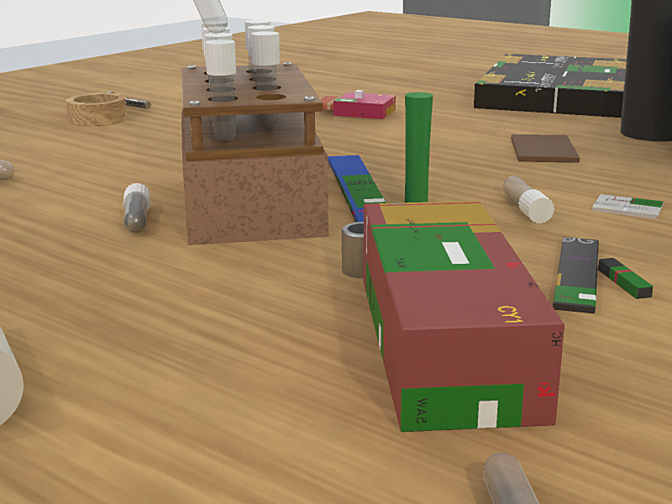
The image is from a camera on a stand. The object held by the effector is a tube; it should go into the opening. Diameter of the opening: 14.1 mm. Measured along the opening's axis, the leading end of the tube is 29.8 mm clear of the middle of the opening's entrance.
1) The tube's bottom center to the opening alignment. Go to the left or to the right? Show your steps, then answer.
Bottom at (220, 32), opening at (271, 96)
Gap along the axis ≈ 29.8 mm
Pushed straight in, it lands at (224, 98)
Its miss has a component of 46.9 px to the left
Scale that way ≈ 2.17 px/mm
Offset = 46.9 / 2.17 = 21.6 mm
Final answer: right
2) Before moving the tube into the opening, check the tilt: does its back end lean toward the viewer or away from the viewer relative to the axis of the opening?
toward
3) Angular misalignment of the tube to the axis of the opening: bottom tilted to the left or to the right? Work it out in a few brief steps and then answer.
Bottom at (220, 32)
10 mm back along its center line: (211, 11)
If it were straight, that would be at (219, 9)
The difference has a component of 8.3 px to the left
At about 2.26 px/mm, that's 8.3 / 2.26 = 3.7 mm
Its back end leans asin(3.7 / 10) = 22° that way, so its bottom points to the right
Final answer: right
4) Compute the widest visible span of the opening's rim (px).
31 px
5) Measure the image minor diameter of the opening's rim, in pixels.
6 px
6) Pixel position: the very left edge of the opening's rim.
(255, 97)
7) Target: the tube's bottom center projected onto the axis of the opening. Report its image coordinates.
(268, 31)
